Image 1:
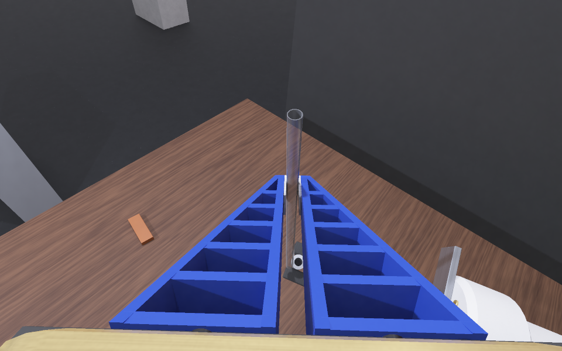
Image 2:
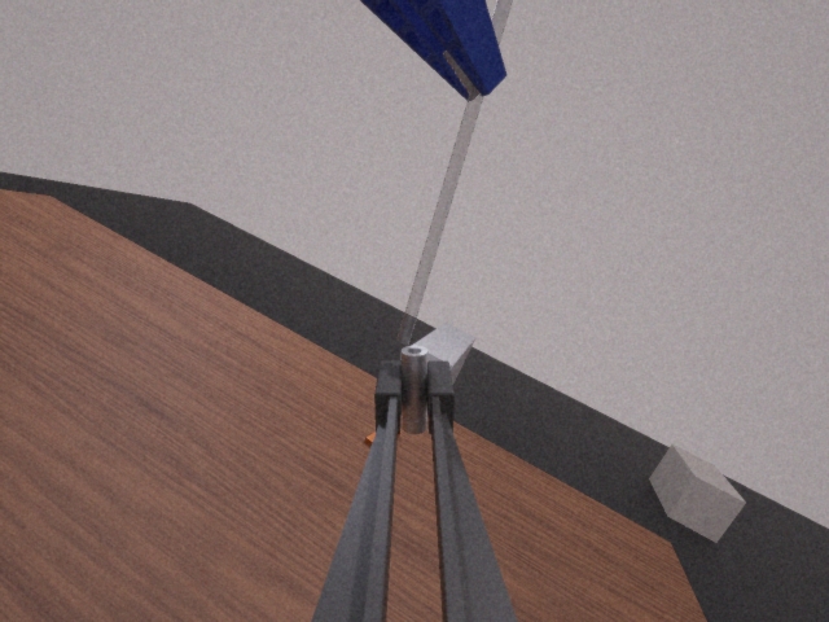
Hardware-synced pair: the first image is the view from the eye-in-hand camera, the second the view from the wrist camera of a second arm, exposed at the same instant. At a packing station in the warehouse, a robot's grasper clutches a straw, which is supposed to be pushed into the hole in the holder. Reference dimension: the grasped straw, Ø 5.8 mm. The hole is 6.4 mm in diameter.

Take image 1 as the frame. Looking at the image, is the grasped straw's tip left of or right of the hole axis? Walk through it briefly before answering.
Tip at (289, 265), hole at (298, 261)
Gap along the axis ≈ 1.9 mm
Pushed straight in, it lands at (289, 265)
Its miss has a component of 8.8 px left
Scale that way ≈ 1.26 px/mm
Offset = 8.8 / 1.26 = 7.0 mm
Answer: Left
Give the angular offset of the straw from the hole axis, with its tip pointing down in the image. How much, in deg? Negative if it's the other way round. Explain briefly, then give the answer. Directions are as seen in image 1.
Tip at (289, 265)
50 mm back along its center line: (290, 239)
If it were straight, that would be at (289, 262)
The difference has a component of 24.0 px up in the image
At about 1.61 px/mm, that's 24.0 / 1.61 = 14.9 mm
Its tail end leans asin(14.9 / 50) = 17° that way, so its tip points down in the image
Answer: 17
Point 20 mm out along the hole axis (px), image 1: (299, 260)
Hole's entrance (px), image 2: (414, 350)
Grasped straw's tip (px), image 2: (402, 341)
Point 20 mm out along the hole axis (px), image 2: (414, 306)
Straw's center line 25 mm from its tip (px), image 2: (419, 287)
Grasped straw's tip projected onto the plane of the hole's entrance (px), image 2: (402, 345)
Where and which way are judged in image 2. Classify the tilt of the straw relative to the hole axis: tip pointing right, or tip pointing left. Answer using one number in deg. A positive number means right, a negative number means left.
-16
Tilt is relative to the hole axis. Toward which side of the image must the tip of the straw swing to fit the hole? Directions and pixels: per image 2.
Right
